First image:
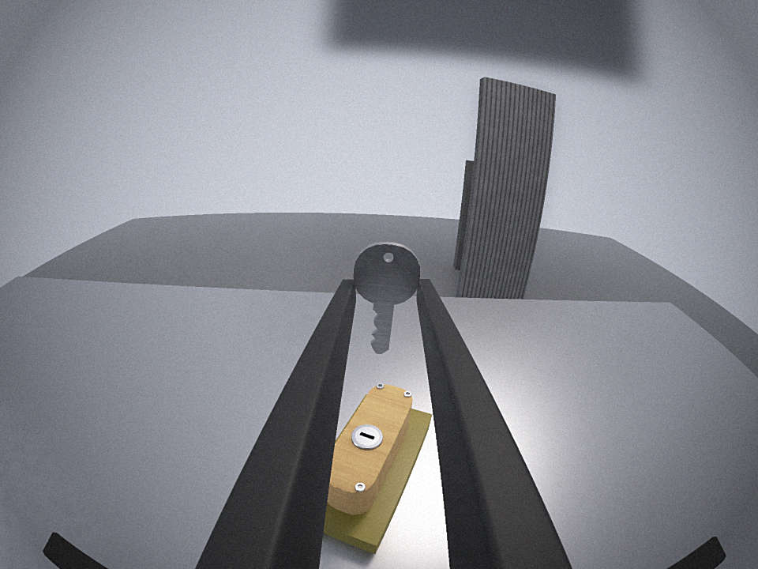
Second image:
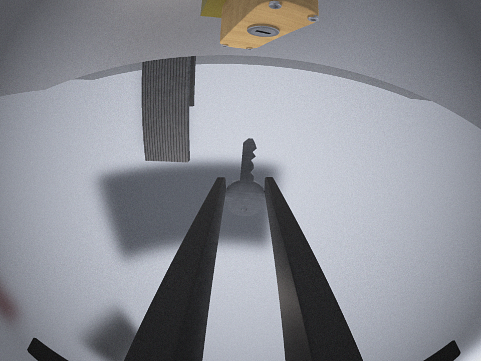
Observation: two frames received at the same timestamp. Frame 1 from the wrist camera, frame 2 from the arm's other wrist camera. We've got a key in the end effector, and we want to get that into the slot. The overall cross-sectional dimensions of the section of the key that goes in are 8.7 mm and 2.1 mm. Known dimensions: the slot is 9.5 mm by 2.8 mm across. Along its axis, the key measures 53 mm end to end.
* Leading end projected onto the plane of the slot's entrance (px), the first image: (373, 438)
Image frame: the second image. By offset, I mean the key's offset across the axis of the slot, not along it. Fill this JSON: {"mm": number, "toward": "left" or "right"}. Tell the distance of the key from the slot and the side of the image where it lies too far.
{"mm": 3.9, "toward": "left"}
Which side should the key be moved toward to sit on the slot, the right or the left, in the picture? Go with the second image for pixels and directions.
right
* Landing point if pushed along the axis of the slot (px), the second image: (256, 30)
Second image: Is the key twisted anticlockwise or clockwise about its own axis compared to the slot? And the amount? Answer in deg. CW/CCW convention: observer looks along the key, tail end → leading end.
21° anticlockwise
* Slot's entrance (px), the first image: (367, 435)
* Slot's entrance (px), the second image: (263, 32)
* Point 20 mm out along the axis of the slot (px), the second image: (261, 62)
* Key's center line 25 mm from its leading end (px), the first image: (383, 306)
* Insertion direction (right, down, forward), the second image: [0.05, -0.92, -0.39]
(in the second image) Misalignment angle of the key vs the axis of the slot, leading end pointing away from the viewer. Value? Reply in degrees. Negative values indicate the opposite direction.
1
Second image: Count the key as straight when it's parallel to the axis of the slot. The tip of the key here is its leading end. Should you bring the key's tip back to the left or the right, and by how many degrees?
The left, 2°
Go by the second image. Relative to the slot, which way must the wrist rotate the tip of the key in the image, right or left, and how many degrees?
Left, 2 degrees
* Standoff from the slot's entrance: 67.3 mm
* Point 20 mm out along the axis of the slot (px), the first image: (368, 415)
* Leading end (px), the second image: (250, 138)
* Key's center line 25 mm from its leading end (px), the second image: (247, 176)
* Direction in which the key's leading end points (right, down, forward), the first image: [-0.08, 0.89, 0.44]
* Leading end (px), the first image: (378, 352)
